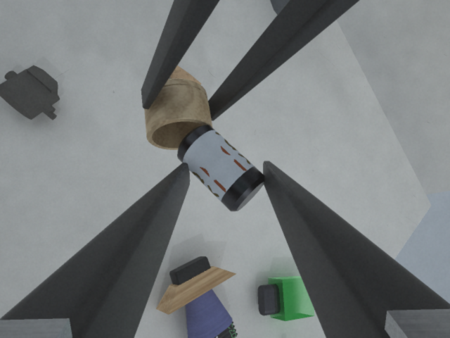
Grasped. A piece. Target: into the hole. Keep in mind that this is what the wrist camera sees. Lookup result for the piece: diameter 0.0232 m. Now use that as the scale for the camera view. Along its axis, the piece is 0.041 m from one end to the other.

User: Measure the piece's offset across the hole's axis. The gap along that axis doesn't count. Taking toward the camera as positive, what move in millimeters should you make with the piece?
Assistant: -4.5 mm
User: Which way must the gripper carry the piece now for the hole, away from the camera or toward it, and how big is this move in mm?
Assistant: Away from the camera, 4.5 mm.
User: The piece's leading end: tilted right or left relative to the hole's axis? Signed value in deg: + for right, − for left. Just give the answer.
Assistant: -35
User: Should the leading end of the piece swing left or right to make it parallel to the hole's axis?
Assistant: Right
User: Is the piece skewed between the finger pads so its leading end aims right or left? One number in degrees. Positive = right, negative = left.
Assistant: -44
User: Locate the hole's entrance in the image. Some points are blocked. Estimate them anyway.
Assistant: [180, 135]
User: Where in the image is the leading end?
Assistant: [192, 140]
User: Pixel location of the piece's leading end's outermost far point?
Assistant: [193, 148]
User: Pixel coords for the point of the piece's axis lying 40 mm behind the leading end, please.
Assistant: [249, 195]
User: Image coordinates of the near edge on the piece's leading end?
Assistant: [191, 130]
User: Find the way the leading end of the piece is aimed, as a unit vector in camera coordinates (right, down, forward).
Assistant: [-0.70, -0.66, 0.25]
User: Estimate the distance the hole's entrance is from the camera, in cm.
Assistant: 15.1 cm
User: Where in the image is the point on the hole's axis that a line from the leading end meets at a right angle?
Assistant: [181, 145]
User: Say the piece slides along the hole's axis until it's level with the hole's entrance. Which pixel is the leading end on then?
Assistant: [190, 130]
